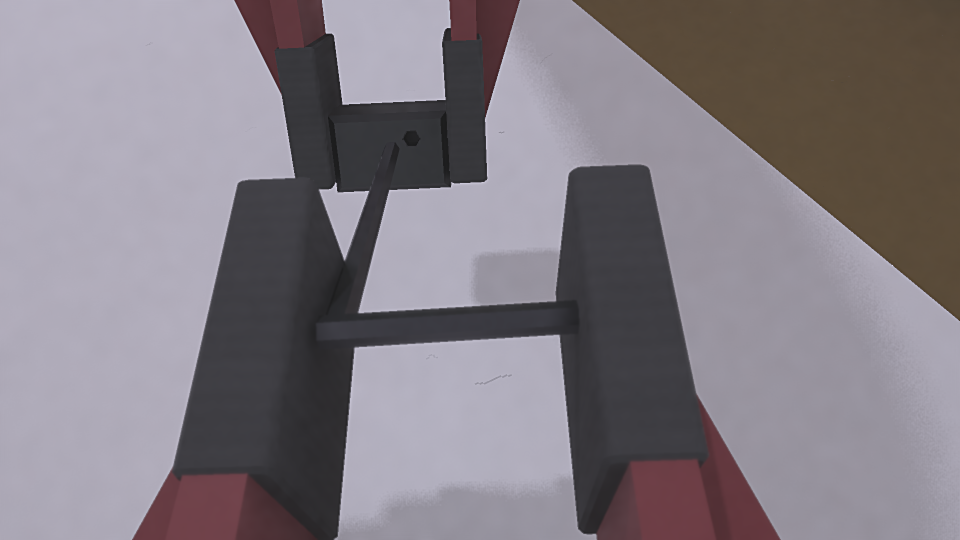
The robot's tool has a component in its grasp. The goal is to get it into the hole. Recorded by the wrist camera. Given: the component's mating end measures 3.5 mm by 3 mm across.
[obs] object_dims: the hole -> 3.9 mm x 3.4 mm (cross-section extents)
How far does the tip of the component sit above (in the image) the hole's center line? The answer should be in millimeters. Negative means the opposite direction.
0
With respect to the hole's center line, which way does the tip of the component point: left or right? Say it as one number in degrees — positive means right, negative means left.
-2
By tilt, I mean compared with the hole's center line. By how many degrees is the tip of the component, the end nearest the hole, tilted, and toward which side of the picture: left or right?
2° to the left
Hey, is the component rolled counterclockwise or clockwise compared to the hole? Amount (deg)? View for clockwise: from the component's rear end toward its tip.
0°
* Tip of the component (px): [391, 148]
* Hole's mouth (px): [411, 139]
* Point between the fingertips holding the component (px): [450, 242]
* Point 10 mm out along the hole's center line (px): [408, 148]
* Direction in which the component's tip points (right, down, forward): [-0.05, -0.38, 0.92]
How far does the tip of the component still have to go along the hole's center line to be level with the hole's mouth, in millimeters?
Hard to tell when looking along the axis: probably 5 to 22 mm. A side view would help.
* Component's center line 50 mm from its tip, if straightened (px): [359, 223]
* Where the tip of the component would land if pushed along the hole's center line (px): [396, 137]
